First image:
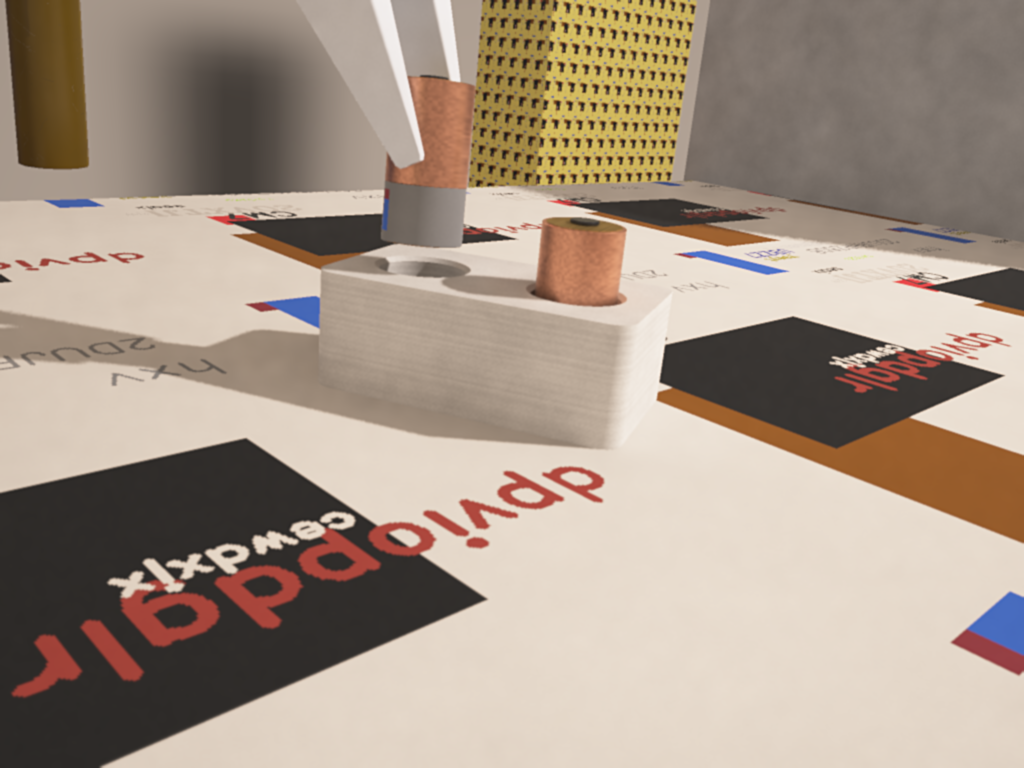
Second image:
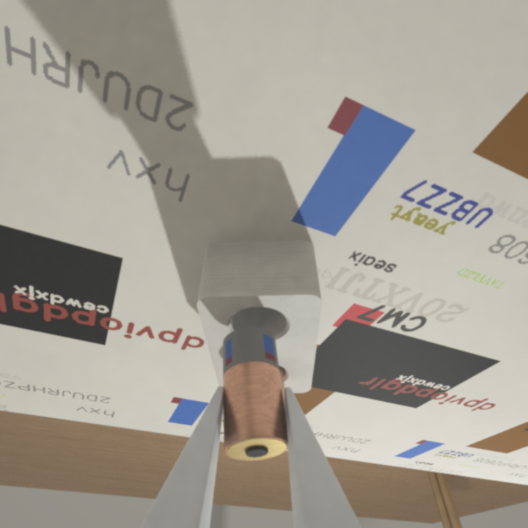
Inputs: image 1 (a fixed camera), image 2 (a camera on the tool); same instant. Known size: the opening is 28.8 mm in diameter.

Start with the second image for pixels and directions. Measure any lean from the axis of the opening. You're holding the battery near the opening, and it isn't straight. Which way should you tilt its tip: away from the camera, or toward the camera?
toward
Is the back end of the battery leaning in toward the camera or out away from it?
toward
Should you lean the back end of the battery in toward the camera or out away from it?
away
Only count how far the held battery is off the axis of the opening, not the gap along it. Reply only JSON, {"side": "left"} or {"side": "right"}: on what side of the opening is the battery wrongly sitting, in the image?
{"side": "left"}
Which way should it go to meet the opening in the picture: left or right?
Right
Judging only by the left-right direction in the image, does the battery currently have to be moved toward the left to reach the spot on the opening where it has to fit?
No
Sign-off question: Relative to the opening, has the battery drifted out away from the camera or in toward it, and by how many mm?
Out away from the camera, 1.6 mm
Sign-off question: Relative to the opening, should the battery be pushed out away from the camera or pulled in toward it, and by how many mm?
In toward the camera, 1.6 mm
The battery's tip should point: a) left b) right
b
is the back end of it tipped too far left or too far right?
right
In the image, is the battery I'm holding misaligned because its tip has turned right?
No
